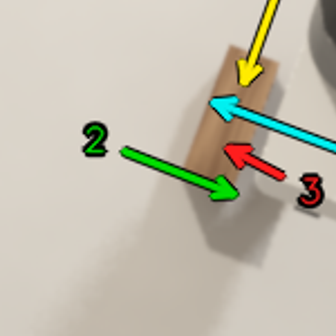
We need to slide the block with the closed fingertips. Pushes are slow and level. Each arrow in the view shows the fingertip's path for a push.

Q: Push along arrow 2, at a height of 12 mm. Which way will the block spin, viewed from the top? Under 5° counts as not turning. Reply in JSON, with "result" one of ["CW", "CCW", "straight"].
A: {"result": "CCW"}
